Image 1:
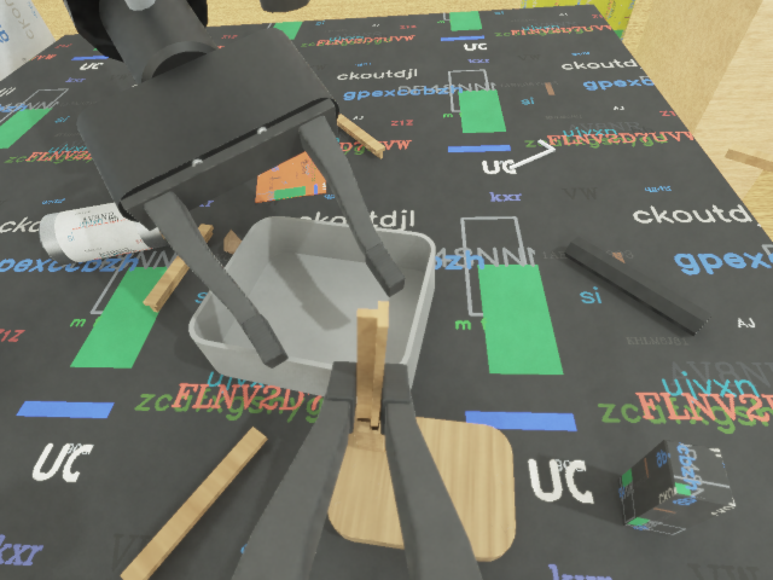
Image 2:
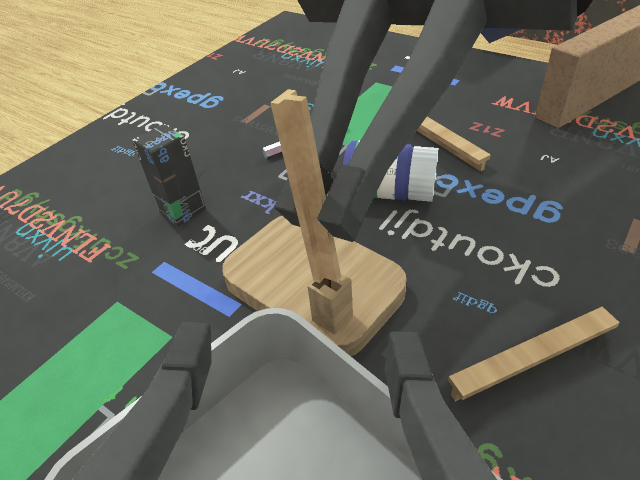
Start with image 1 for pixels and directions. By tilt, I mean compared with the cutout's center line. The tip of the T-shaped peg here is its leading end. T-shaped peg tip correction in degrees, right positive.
6
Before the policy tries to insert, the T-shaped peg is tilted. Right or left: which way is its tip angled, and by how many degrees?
Left, 6 degrees
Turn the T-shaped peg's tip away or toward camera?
toward
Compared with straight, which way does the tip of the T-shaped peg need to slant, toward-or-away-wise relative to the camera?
Toward the camera
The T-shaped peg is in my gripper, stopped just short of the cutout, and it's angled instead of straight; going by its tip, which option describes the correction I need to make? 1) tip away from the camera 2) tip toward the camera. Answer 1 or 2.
2
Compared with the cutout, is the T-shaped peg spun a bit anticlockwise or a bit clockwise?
anticlockwise
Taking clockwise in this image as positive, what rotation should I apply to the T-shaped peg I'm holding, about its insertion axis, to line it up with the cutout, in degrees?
+7°
